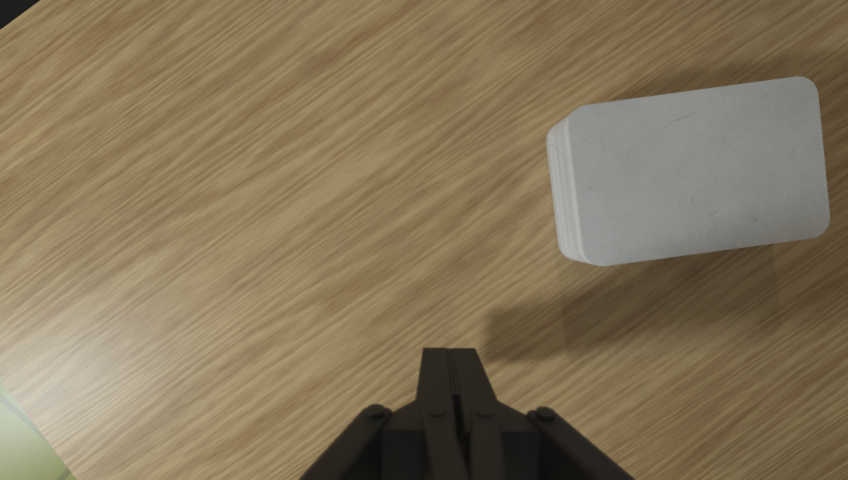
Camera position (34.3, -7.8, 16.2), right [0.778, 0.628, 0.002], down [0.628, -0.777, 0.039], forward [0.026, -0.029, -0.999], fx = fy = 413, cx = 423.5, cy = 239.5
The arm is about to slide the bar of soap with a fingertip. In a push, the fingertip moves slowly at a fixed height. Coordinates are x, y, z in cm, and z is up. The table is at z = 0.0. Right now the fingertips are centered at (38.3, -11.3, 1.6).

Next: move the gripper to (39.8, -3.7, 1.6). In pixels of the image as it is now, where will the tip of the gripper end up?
(615, 231)

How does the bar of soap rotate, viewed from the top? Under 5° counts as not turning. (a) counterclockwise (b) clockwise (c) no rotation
c
